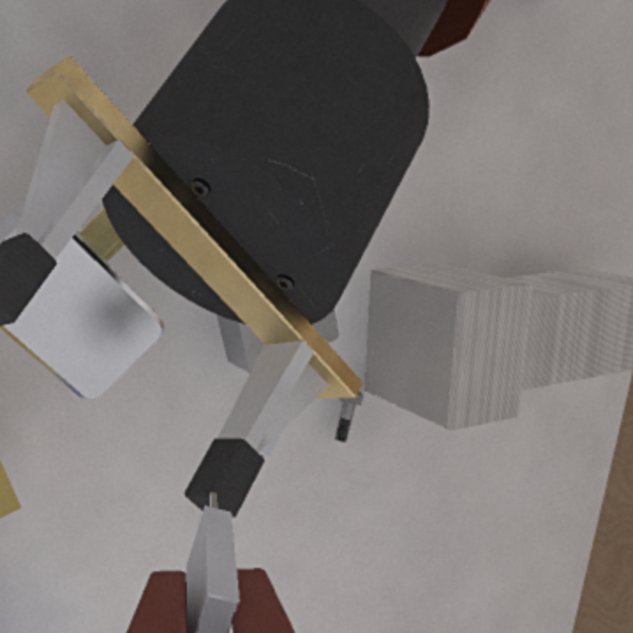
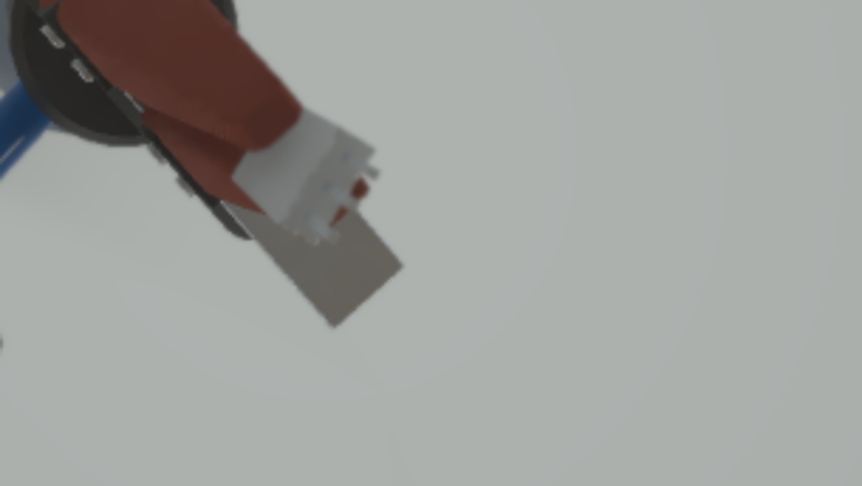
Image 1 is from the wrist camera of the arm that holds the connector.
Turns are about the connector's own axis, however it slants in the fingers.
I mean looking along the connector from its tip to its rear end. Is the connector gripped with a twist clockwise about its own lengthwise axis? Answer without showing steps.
No

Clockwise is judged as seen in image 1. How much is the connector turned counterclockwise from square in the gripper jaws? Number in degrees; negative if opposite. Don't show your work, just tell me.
-17

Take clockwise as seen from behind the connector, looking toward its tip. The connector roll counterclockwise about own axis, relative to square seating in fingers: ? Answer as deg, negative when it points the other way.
-17

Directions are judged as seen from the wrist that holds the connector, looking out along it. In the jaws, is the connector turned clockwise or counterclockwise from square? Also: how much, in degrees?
Clockwise, 17°
